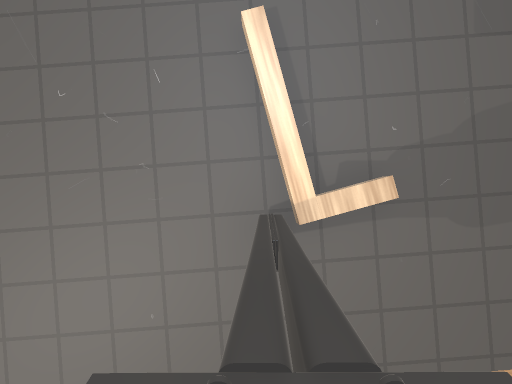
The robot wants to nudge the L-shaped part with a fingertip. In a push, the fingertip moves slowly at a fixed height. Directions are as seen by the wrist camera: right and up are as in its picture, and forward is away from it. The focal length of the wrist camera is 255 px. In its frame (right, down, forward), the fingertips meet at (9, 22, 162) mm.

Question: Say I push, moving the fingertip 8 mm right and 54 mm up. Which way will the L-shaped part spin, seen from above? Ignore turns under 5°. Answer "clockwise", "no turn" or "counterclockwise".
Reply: no turn

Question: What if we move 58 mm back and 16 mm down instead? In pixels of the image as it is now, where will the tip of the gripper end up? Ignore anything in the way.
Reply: (278, 285)

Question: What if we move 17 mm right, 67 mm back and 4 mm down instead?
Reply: (326, 260)
